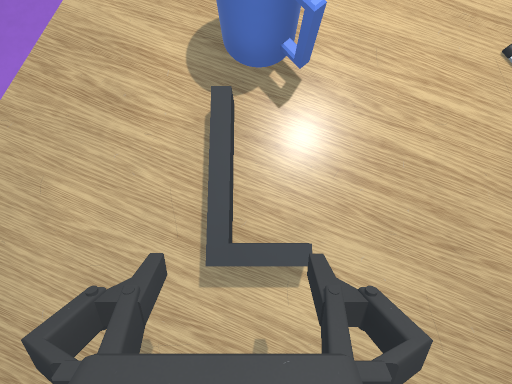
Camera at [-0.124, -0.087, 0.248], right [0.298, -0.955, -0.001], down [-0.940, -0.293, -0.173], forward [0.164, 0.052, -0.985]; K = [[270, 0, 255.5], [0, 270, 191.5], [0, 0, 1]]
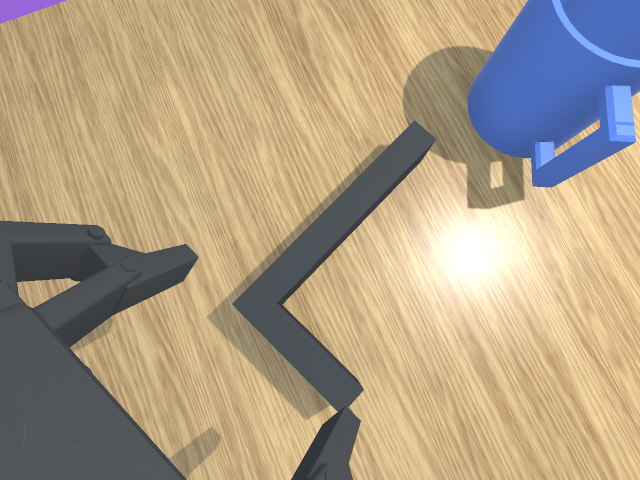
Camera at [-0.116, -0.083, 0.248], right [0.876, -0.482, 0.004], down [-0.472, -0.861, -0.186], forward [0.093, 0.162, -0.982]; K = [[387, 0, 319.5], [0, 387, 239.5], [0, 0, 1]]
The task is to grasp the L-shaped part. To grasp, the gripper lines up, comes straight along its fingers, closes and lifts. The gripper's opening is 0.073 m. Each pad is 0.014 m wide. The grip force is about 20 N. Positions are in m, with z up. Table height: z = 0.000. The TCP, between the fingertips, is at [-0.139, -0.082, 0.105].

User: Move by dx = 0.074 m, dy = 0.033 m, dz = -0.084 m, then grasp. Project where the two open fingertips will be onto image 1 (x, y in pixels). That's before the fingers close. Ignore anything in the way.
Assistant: [191, 160] and [275, 160]

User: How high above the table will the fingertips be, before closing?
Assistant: 0.021 m

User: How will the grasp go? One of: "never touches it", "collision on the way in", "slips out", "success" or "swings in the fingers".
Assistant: success

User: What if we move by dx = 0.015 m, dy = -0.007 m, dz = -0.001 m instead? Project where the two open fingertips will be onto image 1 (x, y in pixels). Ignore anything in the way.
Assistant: [190, 239] and [328, 239]

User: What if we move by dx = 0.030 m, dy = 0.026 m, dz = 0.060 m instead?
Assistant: [59, 165] and [290, 165]

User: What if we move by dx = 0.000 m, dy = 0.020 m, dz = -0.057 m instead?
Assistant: [166, 249] and [267, 249]

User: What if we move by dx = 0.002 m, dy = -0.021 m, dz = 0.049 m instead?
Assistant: [179, 291] and [399, 291]

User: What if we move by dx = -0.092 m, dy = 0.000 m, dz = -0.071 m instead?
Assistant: [153, 381] and [255, 381]

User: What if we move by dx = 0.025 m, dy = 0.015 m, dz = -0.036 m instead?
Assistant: [175, 214] and [285, 214]

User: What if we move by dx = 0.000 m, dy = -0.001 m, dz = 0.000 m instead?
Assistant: [166, 264] and [309, 264]

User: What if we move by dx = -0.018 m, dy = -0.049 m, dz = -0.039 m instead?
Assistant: [248, 311] and [364, 311]
